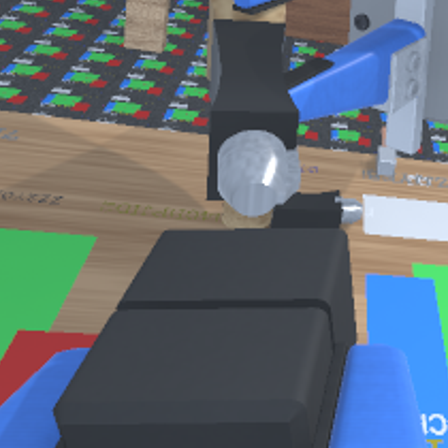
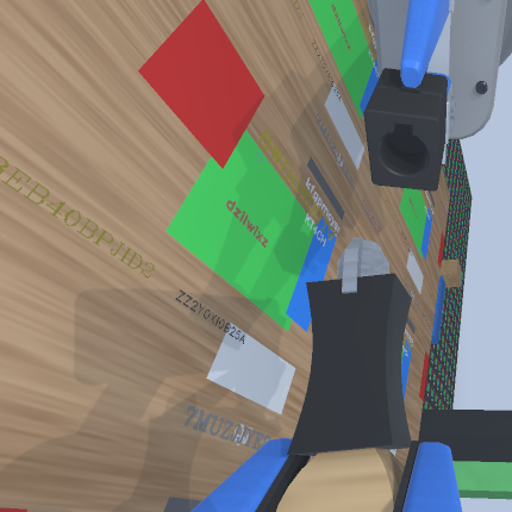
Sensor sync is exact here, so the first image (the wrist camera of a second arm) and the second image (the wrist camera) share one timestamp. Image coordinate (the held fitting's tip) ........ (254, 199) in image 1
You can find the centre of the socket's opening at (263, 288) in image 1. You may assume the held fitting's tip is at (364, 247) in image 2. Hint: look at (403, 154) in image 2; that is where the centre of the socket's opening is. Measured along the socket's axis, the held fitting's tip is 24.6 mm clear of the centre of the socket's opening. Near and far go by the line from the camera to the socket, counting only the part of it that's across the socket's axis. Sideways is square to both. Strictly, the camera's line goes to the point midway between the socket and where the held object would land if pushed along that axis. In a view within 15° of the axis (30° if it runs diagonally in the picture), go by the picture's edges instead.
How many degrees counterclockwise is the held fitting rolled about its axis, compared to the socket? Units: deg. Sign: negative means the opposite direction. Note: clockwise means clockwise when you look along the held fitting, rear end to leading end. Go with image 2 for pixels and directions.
12
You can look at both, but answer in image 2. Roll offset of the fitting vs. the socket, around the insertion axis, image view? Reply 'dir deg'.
ccw 12
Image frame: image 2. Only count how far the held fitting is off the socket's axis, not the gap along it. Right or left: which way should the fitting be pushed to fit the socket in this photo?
It should be pushed to the right.
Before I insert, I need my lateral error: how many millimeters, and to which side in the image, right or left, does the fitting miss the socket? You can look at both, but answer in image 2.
2.4 mm, left
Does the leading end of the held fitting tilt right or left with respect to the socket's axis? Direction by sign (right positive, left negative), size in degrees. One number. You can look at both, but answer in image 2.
-12
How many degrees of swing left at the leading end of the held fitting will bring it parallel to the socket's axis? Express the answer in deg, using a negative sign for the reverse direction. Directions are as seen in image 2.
-12
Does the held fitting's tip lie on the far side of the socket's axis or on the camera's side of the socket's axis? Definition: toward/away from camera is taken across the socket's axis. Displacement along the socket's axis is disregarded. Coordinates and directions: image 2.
far side
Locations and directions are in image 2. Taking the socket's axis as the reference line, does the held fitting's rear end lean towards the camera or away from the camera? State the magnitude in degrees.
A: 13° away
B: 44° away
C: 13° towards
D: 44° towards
A
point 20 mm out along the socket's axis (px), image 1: (300, 188)
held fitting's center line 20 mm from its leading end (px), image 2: (360, 335)
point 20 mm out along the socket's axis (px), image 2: (388, 206)
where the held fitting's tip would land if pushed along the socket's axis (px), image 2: (385, 180)
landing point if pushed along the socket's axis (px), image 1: (198, 322)
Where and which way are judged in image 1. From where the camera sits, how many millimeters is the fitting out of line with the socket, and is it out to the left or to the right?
5.3 mm, to the left
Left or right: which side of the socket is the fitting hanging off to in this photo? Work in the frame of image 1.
left
